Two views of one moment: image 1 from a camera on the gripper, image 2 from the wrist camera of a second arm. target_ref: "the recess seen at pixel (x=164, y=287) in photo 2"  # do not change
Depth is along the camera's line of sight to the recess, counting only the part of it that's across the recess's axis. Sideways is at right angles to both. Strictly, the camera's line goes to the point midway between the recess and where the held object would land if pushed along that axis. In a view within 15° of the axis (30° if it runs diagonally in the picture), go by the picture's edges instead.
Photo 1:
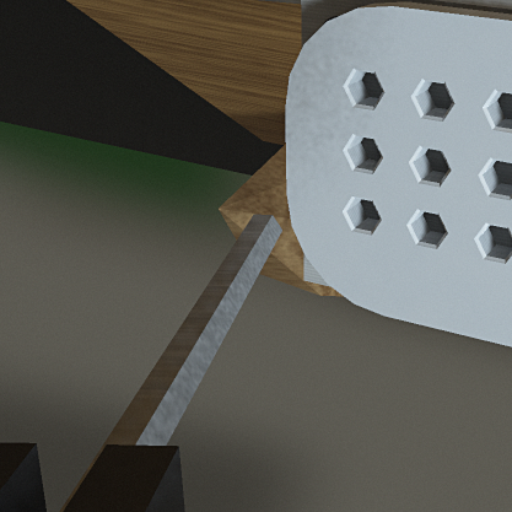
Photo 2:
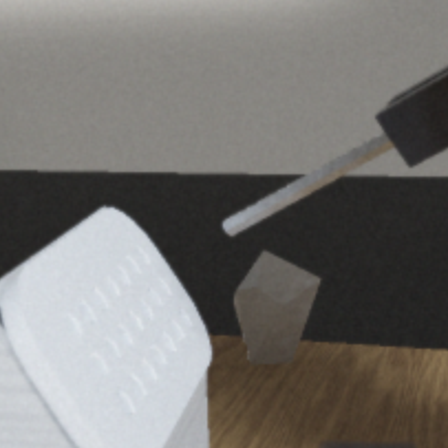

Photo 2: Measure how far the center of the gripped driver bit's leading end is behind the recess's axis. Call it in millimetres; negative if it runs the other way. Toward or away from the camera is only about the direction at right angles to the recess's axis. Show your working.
Photo 2: leading end at (228, 228), recess at (164, 287)
Photo 1: leading end at (264, 228), recess at (362, 154)
Let g be the gap along the axis, d the offset away from photo 2's camera, and s the offset downward in photo 2
s ≈ -3.3 mm
In photo 2 it looks 19.7 mm out along the axis: 0.95 g + 0.32 d = 19.7
In photo 1 it looks 1.4 mm across the axis (down is positive): -0.67 d - 0.74 s = 1.4
Solving: g = 20.2 mm, d = 1.6 mm
Final answer: +1.6
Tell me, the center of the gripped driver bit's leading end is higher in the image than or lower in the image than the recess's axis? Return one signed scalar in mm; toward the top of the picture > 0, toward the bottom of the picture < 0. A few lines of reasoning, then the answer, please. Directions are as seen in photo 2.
Leading end at (228, 228), recess at (164, 287)
Gap along the axis ≈ 20.2 mm
Pushed straight in, it lands at (158, 274)
Its miss has a component of 14.3 px toward the top of the picture
Scale that way ≈ 4.33 px/mm
Offset = 14.3 / 4.33 = 3.3 mm
Final answer: +3.3
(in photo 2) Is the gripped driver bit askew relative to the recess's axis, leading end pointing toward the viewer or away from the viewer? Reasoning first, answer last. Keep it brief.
If it were straight, the gripped driver bit would be seen about 76° from end-on
It's seen about 55° from end-on
Its tail end leans 76 - 55 = 21° toward the viewer, so its leading end points away from the viewer
Final answer: Away
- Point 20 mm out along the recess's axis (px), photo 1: (279, 205)
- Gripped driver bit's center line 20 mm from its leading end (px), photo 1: (216, 309)
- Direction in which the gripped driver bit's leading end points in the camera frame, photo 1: [0.00, -0.32, 0.95]
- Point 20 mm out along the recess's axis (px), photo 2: (233, 241)
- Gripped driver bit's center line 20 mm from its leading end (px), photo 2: (293, 192)
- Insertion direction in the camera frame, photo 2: [-0.78, 0.57, 0.27]
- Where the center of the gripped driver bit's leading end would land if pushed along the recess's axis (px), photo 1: (349, 174)
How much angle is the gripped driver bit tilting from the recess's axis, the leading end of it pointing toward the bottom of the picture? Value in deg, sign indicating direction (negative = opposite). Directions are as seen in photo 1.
-11
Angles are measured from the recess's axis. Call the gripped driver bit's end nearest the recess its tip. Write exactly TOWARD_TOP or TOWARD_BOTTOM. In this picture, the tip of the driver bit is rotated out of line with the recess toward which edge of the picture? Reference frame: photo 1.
TOWARD_TOP
